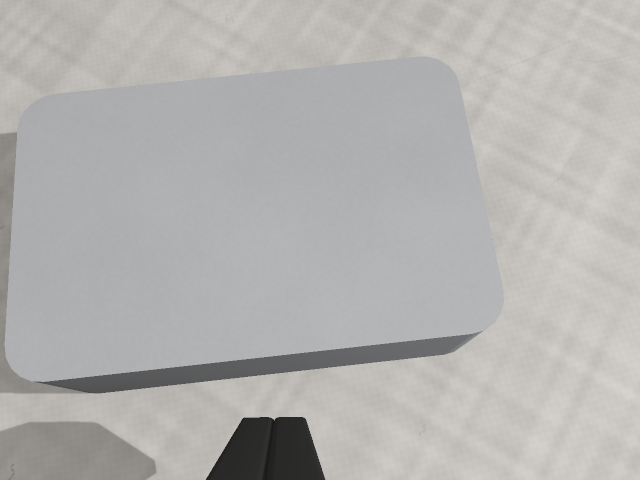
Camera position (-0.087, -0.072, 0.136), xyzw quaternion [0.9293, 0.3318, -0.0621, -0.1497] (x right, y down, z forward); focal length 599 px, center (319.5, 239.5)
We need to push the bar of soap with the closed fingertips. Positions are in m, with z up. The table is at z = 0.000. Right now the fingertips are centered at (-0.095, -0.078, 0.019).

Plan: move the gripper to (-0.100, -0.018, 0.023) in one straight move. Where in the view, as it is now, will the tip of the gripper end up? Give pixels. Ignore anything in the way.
(448, 182)

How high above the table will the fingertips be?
0.023 m

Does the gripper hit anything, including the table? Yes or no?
Yes

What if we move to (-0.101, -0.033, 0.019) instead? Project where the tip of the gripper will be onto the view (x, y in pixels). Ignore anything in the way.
(395, 240)
